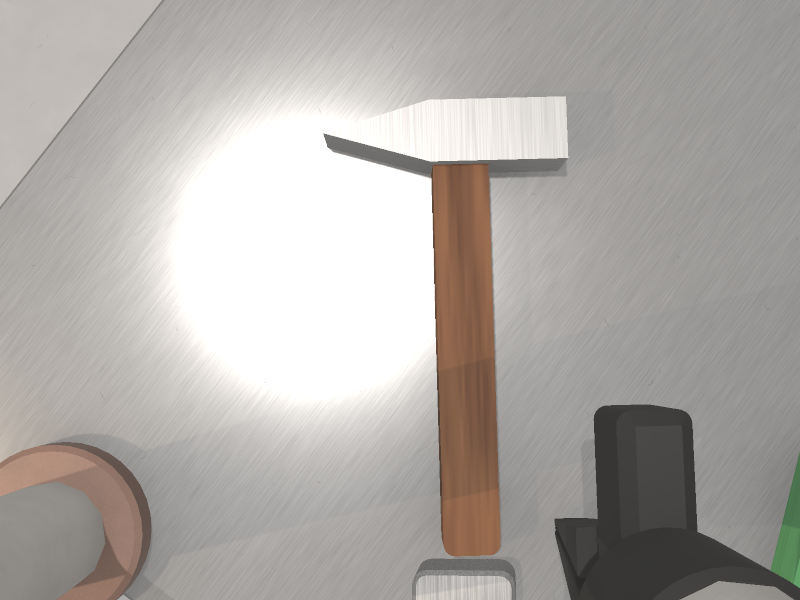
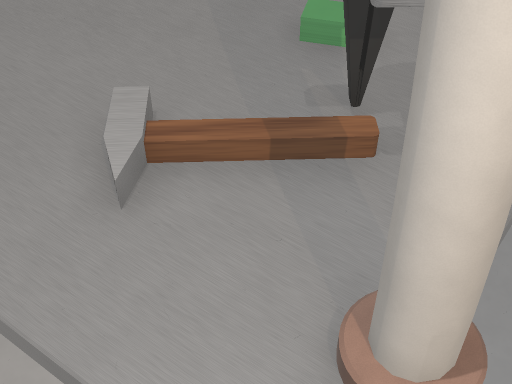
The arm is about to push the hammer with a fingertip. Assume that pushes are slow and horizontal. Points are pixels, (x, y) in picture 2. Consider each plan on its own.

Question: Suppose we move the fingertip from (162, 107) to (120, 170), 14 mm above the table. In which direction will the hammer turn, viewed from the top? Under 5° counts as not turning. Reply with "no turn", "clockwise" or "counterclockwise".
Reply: clockwise

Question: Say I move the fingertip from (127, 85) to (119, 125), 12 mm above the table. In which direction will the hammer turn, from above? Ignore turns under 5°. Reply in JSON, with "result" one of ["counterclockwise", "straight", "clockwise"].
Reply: {"result": "counterclockwise"}

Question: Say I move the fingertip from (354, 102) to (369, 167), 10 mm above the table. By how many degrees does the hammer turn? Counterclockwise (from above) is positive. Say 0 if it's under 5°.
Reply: -17

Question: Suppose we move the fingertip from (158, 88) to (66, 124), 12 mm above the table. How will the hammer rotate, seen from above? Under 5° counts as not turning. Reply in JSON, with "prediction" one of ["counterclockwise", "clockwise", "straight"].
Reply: {"prediction": "counterclockwise"}

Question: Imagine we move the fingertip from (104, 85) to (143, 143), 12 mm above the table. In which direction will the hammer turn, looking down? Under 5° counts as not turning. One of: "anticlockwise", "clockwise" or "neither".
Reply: neither

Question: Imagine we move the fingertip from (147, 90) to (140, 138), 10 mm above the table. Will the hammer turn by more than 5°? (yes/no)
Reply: no

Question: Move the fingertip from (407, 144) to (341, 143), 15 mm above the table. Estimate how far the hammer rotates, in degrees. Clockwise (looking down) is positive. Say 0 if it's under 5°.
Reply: 0

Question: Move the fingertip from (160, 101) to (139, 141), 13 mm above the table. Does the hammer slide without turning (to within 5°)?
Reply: Yes

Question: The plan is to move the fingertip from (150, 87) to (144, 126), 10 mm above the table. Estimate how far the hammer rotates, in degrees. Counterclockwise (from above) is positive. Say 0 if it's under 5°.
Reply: 0
